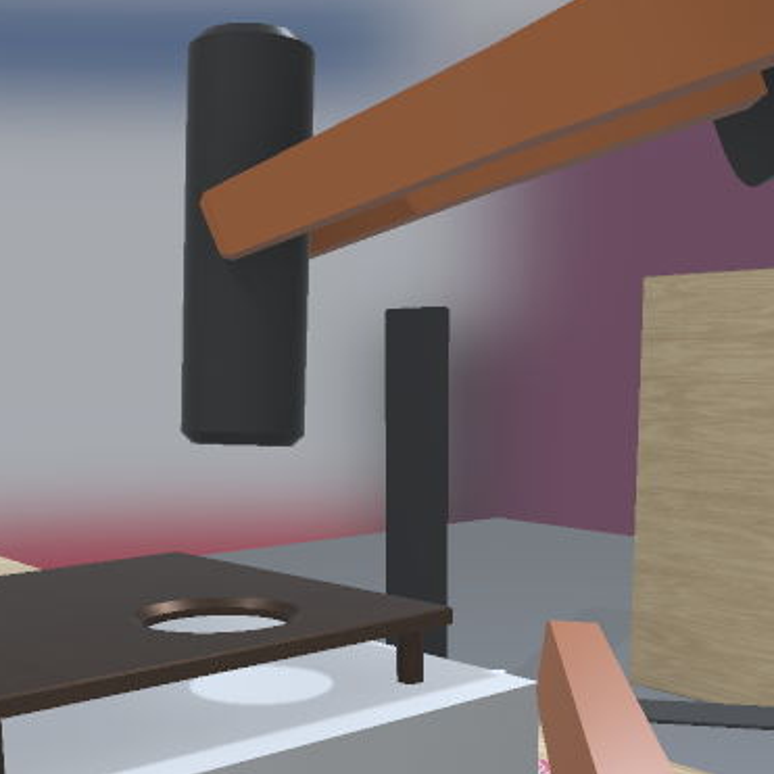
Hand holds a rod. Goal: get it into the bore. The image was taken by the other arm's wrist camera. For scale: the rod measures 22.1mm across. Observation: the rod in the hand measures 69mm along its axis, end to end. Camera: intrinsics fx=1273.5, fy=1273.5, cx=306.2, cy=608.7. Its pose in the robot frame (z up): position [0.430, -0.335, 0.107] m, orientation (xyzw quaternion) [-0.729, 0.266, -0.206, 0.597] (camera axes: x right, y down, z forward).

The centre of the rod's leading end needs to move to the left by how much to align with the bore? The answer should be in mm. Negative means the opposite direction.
+5.5
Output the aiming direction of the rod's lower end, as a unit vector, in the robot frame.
[-0.09, -0.04, -1.00]
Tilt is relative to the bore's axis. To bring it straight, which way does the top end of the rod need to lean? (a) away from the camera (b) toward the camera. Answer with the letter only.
b
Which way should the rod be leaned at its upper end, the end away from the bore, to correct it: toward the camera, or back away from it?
Toward the camera
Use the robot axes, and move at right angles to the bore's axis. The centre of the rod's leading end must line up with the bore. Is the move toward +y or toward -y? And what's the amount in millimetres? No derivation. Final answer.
0.8 mm +y
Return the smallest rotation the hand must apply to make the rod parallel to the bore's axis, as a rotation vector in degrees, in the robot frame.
[2, -5, 0]
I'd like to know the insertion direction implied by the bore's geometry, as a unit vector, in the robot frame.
[0.00, 0.00, -1.00]
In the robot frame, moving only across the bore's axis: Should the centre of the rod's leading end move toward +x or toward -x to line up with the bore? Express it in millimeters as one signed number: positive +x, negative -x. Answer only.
-6.2
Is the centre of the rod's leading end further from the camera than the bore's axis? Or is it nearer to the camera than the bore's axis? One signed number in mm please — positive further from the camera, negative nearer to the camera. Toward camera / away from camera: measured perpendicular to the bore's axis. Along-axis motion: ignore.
+2.9
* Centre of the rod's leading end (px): (242, 444)
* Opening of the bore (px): (216, 613)
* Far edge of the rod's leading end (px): (241, 445)
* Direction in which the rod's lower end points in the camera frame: [-0.03, 0.99, 0.12]
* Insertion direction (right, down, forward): [0.02, 0.98, 0.20]
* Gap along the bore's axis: 30.2 mm
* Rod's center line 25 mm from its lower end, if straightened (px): (238, 301)
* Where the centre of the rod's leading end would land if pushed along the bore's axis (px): (246, 609)
